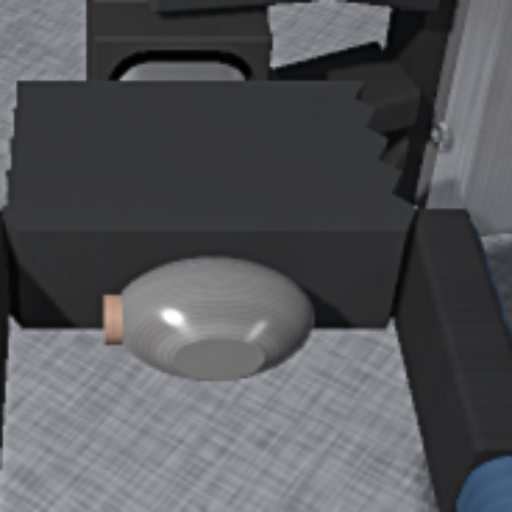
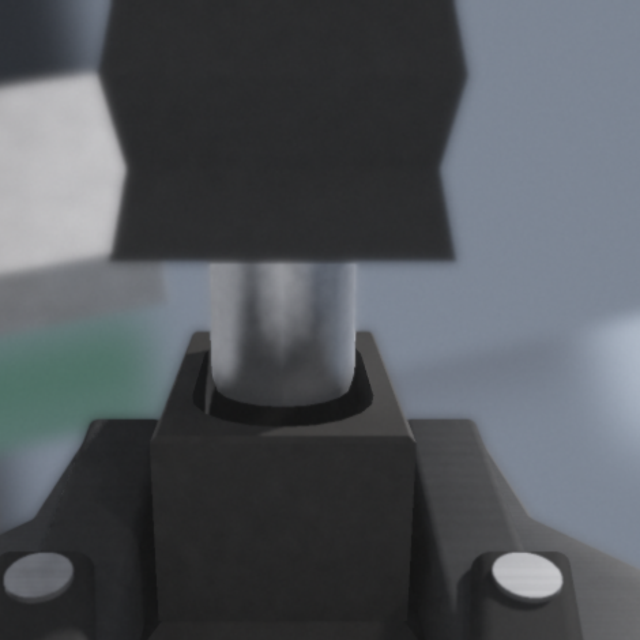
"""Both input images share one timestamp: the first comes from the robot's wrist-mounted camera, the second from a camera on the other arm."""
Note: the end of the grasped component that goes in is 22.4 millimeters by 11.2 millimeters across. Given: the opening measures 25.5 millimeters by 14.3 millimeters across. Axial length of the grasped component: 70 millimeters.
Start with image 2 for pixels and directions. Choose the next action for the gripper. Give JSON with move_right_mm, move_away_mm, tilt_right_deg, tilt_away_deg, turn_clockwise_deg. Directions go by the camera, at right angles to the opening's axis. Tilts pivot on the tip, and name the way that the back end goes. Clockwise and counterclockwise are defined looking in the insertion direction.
{"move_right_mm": 0.0, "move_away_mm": 0.0, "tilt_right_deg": 0, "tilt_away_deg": 0, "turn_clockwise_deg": 0}
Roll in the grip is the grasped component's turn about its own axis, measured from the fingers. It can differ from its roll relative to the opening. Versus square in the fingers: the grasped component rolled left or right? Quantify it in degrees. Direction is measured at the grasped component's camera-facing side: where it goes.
0°
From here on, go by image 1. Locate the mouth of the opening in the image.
(181, 88)
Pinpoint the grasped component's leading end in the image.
(181, 91)
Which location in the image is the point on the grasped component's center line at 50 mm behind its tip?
(205, 264)
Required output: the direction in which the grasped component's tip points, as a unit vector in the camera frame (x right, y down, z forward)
[0.00, -0.60, 0.80]
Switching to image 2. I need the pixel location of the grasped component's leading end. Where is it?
(282, 364)
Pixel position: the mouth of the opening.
(282, 373)
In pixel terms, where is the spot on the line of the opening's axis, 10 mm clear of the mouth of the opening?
(282, 256)
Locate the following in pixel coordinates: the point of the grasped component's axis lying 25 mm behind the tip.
(282, 49)
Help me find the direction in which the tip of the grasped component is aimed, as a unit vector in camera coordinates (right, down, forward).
[0.00, 0.95, 0.32]
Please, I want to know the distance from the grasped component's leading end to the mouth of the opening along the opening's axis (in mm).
0.8 mm
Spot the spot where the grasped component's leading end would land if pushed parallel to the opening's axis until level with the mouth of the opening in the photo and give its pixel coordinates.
(282, 373)
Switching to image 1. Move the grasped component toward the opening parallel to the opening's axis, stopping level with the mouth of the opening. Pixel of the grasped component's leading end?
(181, 88)
